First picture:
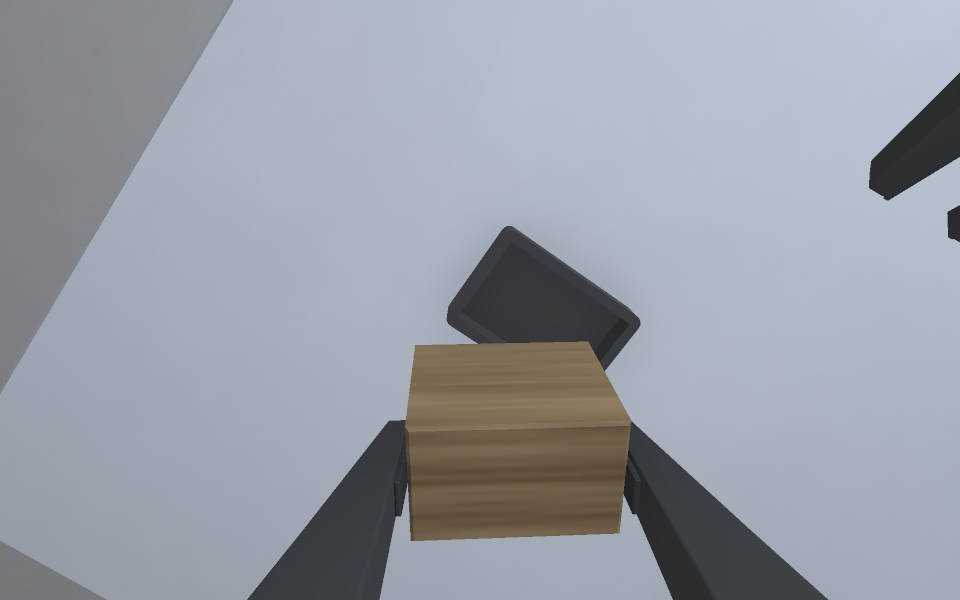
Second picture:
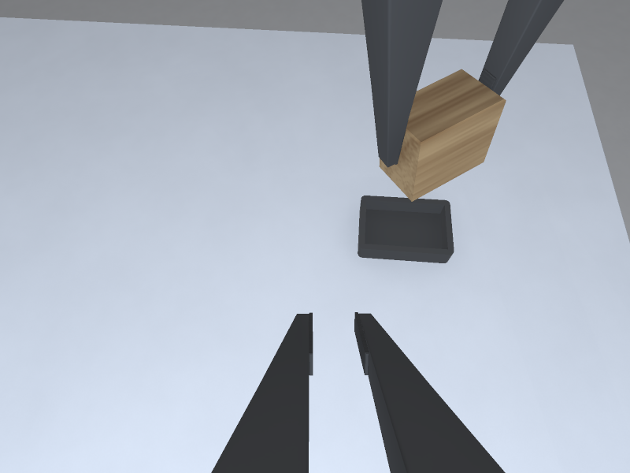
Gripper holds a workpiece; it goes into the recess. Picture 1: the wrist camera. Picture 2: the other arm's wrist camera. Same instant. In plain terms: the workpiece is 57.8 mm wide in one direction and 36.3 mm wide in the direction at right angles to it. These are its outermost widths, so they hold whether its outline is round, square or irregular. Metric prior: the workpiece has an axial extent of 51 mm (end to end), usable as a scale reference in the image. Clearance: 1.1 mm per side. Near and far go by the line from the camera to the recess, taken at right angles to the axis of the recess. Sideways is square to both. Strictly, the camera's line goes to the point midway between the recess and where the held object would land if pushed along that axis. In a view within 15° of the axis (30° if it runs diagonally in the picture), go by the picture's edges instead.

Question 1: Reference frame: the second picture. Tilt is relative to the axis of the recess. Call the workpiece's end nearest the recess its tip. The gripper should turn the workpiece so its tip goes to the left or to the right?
So the tip goes to the left.
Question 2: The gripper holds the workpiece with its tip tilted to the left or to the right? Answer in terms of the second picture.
The tip is tilted to the right.
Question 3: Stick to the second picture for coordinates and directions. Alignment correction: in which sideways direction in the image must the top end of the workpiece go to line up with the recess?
Right
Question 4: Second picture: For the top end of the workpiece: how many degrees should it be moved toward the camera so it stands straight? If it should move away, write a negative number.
+2°
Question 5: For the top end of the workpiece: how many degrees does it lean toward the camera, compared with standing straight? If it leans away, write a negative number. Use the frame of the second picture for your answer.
-2°
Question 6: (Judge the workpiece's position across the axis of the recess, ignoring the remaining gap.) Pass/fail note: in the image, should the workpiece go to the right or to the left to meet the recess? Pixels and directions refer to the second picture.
To the left
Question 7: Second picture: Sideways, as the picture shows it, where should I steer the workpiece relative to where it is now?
Further left
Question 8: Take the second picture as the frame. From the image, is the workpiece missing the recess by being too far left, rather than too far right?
No
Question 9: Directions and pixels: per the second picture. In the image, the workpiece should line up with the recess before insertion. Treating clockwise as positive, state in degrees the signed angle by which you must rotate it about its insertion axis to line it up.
+35°
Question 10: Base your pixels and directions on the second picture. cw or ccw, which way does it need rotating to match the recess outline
cw
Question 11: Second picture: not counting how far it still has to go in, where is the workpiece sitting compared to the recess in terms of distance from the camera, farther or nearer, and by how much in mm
farther, 23 mm
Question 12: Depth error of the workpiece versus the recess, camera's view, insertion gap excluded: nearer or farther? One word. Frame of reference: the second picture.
farther
